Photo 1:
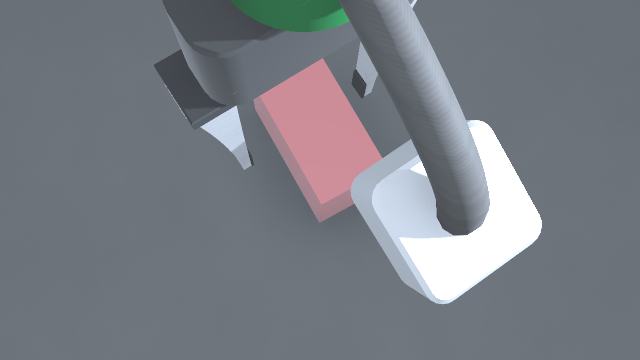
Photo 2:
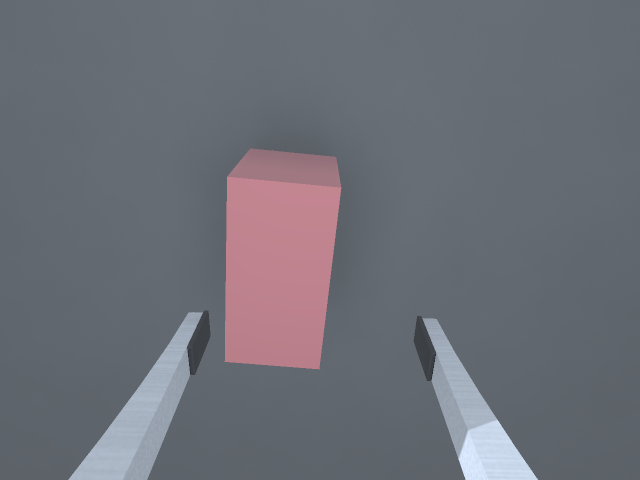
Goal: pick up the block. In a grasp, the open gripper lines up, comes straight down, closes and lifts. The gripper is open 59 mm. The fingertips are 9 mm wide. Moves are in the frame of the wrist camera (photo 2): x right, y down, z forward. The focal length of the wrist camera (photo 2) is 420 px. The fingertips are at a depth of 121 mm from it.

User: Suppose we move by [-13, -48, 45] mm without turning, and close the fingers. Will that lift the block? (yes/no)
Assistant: yes

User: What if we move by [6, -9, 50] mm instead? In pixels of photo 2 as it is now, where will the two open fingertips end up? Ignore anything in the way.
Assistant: [257, 275] and [403, 279]

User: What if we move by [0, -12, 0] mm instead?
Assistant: [209, 282] and [414, 287]

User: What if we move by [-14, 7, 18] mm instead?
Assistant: [183, 334] and [361, 338]

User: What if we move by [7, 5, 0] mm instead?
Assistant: [232, 341] and [437, 347]

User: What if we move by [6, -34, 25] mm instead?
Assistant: [245, 209] and [416, 214]

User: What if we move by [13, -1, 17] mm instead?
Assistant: [264, 309] and [444, 314]

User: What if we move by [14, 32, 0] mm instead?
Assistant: [259, 435] and [464, 439]
